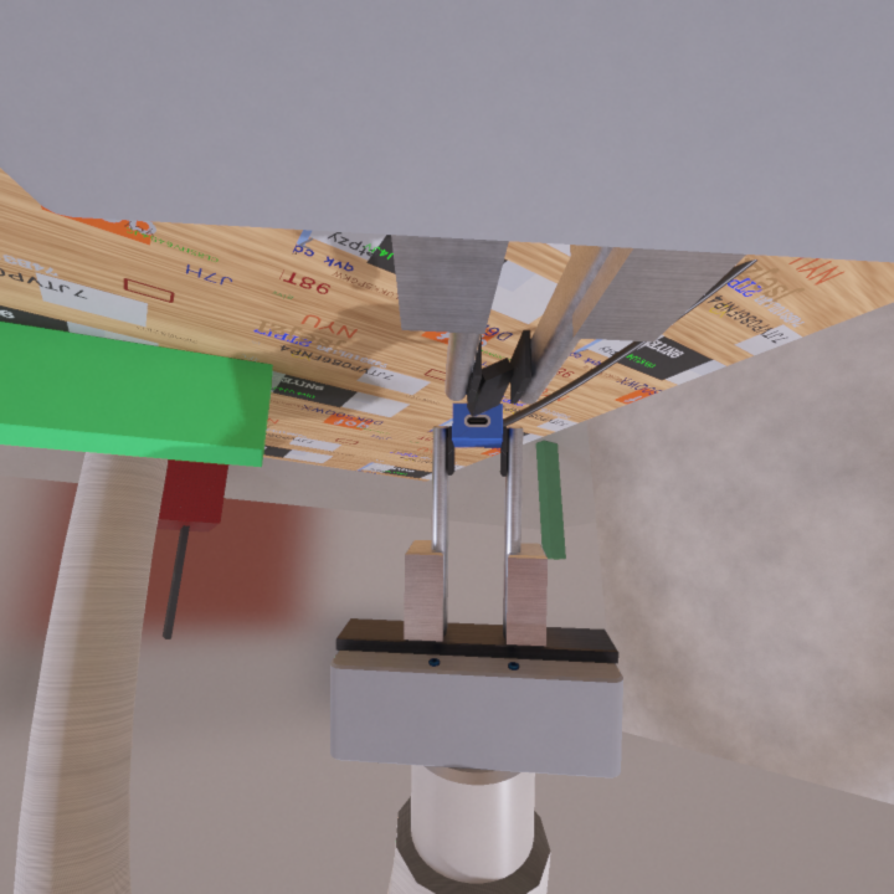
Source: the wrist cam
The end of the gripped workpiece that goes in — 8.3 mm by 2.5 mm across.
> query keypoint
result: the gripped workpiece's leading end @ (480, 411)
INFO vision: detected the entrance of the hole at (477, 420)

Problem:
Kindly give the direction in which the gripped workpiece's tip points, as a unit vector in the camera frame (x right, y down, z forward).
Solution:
[-0.05, 0.22, 0.97]
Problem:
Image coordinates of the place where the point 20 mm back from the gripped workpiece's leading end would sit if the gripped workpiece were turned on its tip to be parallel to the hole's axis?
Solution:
(480, 397)
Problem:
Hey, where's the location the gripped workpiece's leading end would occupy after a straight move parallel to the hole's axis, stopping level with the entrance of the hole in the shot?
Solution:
(481, 418)
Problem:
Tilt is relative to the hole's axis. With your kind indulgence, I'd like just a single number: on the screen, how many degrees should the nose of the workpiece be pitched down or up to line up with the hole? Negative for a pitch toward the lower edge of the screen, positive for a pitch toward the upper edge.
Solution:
+4°
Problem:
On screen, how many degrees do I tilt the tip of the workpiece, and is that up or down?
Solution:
4°, up
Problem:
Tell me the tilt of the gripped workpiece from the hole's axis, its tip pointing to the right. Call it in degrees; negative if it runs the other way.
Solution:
-7
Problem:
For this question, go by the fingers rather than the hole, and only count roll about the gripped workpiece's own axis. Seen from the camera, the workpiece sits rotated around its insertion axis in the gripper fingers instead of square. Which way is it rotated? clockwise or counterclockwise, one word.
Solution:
counterclockwise
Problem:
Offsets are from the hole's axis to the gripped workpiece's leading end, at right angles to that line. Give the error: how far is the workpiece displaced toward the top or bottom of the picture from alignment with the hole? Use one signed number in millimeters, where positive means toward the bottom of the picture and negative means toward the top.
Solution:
-1.0 mm
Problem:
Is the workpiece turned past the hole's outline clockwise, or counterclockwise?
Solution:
counterclockwise
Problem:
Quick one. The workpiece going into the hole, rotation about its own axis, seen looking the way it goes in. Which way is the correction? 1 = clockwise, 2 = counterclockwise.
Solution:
1
